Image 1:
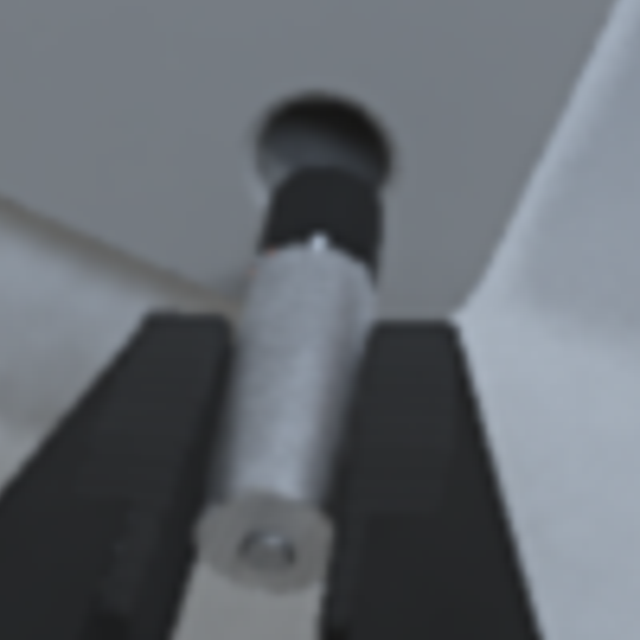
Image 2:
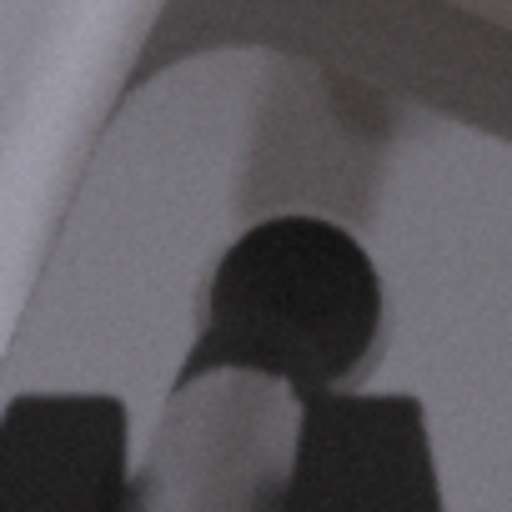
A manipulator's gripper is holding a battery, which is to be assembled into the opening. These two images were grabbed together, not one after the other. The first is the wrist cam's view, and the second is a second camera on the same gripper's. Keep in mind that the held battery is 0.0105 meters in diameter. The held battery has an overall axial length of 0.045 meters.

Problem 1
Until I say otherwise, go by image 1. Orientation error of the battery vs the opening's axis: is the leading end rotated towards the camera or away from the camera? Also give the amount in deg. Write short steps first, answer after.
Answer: If it were straight, the battery would be seen about 27° from end-on
It's seen about 33° from end-on
Its back end leans 33 - 27 = 6° away from the camera, so its leading end points towards the camera
Answer: 6° towards
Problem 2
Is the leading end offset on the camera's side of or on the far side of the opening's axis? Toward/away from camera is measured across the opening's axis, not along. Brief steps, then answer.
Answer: Image 1: leading end at [326, 211], opening at [320, 164]
Image 2: leading end at [254, 387], opening at [294, 309]
Let g be the gap along the axis, d the offset away from image 1's camera, and s the offset to the right in image 1
s ≈ 1.7 mm
In image 1 it looks 4.0 mm out along the axis: 0.43 g + 0.9 d - 0.01 s = 4.0
In image 2 it looks 5.3 mm out along the axis: 0.39 g - 0.92 d - 0.1 s = 5.3
Solving: g = 11.5 mm, d = -1.1 mm
Answer: camera's side
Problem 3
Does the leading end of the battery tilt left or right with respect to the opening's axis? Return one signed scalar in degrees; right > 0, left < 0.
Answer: -3
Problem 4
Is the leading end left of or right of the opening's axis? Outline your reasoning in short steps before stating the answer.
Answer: Leading end at [326, 211], opening at [320, 164]
Gap along the axis ≈ 11.6 mm
Pushed straight in, it lands at [340, 160]
Its miss has a component of 18.3 px right
Scale that way ≈ 10.56 px/mm
Offset = 18.3 / 10.56 = 1.7 mm
Answer: right
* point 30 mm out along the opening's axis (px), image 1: [276, 313]
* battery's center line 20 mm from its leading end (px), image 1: [303, 344]
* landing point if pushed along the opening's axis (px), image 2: [268, 316]
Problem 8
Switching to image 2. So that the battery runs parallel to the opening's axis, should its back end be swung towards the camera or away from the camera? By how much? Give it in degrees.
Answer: 7° away
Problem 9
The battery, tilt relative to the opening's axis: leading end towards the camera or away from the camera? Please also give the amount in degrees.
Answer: 7° away
